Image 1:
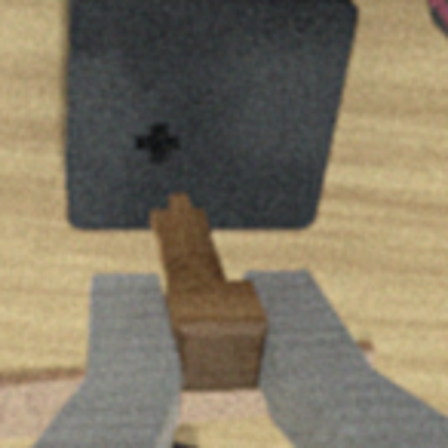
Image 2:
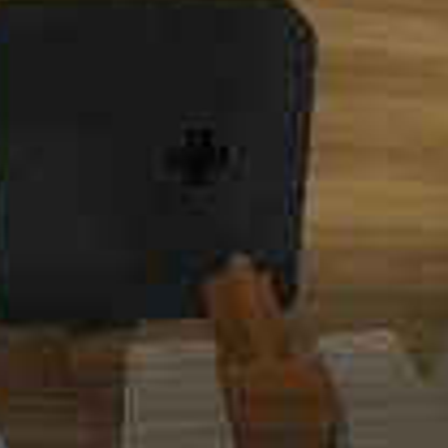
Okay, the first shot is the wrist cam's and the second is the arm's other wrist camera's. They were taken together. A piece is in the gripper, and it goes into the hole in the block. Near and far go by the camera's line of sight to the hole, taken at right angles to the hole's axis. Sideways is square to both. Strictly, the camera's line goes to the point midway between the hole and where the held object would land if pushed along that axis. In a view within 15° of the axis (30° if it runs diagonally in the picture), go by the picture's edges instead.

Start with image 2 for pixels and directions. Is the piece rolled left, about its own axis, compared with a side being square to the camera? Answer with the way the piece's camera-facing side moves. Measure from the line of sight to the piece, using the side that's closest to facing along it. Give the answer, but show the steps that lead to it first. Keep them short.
Across its leading end, its midline runs from [205, 283] to [267, 280]
Square to the camera, that would run from [205, 290] to [266, 273]
So it's rolled about 16° right
Answer: No
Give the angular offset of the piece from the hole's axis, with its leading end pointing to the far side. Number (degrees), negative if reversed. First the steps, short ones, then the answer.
Leading end at [236, 281]
30 mm back along its center line: [277, 436]
If it were straight, that would be at [284, 424]
The difference has a component of 9.0 px to the far side
At about 6.9 px/mm, that's 9.0 / 6.9 = 1.3 mm
Its rear end leans asin(1.3 / 30) = 2° that way, so its leading end points to the near side
Answer: -2
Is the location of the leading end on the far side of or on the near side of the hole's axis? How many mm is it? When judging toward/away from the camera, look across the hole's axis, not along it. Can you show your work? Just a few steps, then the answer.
Image 2: leading end at [236, 281], hole at [198, 158]
Image 1: leading end at [177, 215], hole at [159, 143]
Let g be the gap along the axis, d the offset away from image 2's camera, and s the offset to the right in image 2
s ≈ -0.8 mm
In image 2 it looks 16.8 mm out along the axis: 0.44 g + 0.9 d = 16.8
In image 1 it looks 12.1 mm out along the axis: 0.54 g - 0.84 d + 0.08 s = 12.1
Solving: g = 29.3 mm, d = 4.3 mm
Answer: Far side, 4.3 mm
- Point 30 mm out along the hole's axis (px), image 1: [180, 239]
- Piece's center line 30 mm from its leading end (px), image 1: [213, 342]
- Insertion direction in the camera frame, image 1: [-0.01, -0.53, 0.85]
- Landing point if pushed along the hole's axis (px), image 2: [201, 183]
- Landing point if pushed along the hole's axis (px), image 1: [156, 123]
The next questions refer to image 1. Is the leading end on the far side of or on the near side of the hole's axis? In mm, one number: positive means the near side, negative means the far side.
4.3
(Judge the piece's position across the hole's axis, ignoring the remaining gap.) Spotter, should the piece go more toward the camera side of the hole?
No
